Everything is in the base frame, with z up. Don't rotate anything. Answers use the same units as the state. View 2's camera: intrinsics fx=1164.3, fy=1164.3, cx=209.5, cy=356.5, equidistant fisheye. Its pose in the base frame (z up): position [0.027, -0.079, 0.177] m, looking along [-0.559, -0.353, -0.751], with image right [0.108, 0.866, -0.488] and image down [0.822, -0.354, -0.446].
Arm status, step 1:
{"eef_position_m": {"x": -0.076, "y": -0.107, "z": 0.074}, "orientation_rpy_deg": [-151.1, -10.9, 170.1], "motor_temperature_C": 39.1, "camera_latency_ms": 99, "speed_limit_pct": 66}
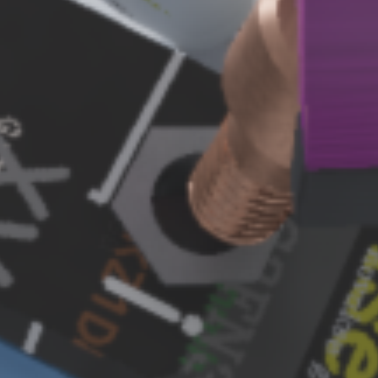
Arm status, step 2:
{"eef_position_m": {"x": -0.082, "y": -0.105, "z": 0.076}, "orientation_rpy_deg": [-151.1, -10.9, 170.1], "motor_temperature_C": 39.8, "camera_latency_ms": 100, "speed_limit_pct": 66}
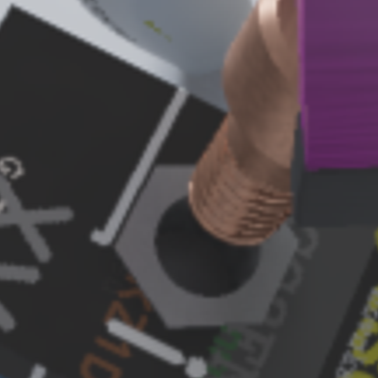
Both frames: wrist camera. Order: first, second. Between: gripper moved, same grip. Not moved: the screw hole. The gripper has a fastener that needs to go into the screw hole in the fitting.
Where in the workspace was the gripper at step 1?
{"x": -0.076, "y": -0.107, "z": 0.074}
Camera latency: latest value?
100 ms
